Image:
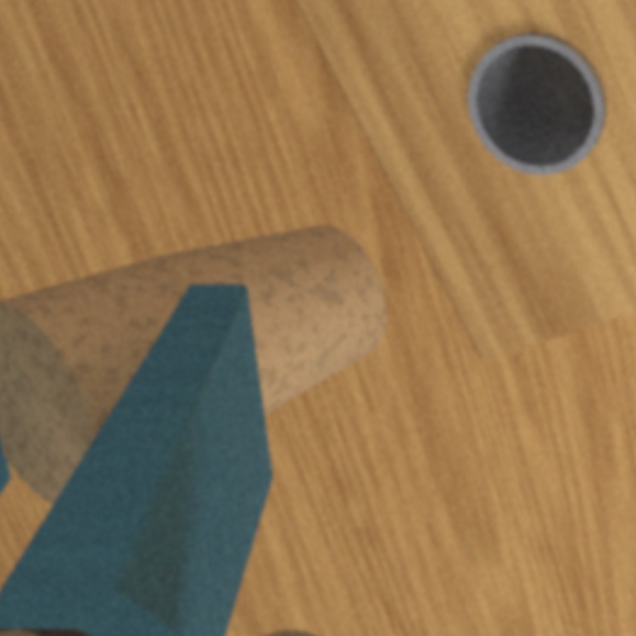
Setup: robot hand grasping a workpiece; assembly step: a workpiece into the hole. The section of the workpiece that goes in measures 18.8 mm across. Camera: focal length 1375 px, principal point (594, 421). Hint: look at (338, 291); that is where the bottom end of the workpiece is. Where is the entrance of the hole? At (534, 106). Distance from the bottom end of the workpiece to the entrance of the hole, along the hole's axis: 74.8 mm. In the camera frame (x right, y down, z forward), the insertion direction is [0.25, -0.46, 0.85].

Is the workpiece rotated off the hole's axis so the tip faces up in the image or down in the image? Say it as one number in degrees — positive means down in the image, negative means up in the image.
2

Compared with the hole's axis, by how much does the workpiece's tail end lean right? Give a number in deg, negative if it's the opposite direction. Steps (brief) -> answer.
Tip at (338, 291)
30 mm back along its center line: (99, 382)
If it were straight, that would be at (203, 417)
The difference has a component of 117.6 px left
At about 9.78 px/mm, that's 117.6 / 9.78 = 12.0 mm
Its tail end leans asin(12.0 / 30) = 24° that way, so its tip points right
Final answer: -24

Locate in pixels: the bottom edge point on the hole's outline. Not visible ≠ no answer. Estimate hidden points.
(536, 166)

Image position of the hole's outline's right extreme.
(594, 111)

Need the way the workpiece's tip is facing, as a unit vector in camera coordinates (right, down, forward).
[0.62, -0.35, 0.70]

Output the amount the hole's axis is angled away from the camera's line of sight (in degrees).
23

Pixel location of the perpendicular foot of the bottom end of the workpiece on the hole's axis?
(338, 290)

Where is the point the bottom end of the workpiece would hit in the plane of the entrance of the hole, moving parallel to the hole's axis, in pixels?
(534, 107)
